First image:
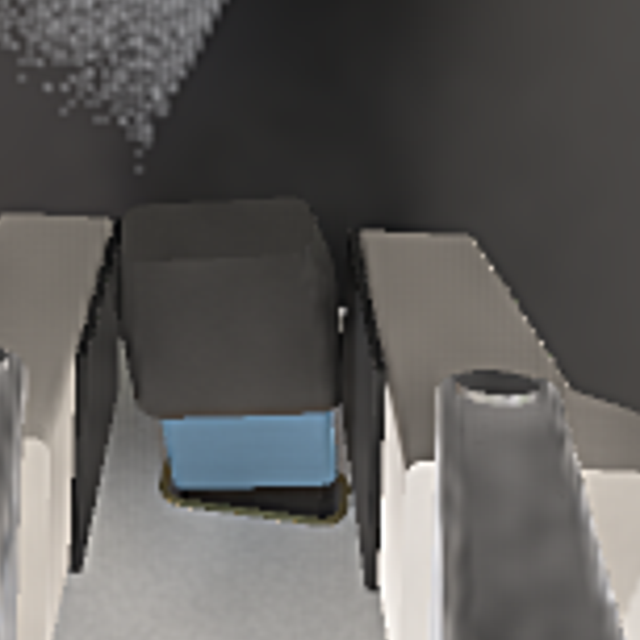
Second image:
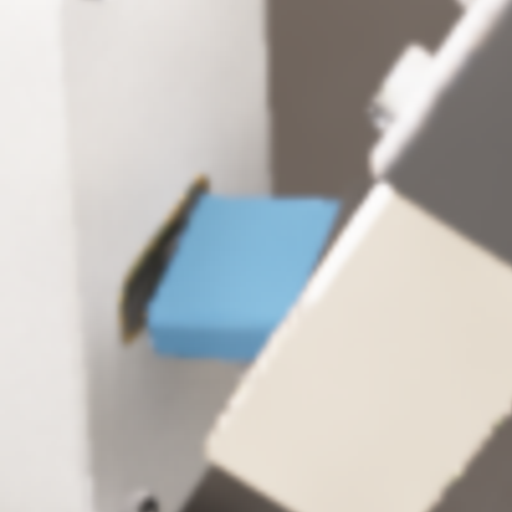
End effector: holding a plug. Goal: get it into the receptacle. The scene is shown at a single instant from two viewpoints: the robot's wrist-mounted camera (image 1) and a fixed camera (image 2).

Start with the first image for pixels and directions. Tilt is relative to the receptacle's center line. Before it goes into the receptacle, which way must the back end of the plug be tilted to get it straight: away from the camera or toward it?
The back end must be tilted 5° away from the camera.

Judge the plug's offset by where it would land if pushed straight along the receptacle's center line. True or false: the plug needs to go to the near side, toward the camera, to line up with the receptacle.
True

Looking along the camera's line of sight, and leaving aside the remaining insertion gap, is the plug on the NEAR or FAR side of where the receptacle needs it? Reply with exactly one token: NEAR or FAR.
FAR

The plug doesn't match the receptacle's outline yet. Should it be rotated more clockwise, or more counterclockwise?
It should be rotated more clockwise.

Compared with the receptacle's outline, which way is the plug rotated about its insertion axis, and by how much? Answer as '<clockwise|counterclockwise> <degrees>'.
counterclockwise 8

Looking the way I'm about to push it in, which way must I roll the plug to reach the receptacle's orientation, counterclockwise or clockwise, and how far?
Clockwise, 8°.

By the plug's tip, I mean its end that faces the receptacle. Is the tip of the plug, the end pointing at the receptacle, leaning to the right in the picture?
Yes

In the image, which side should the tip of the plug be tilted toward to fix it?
Left
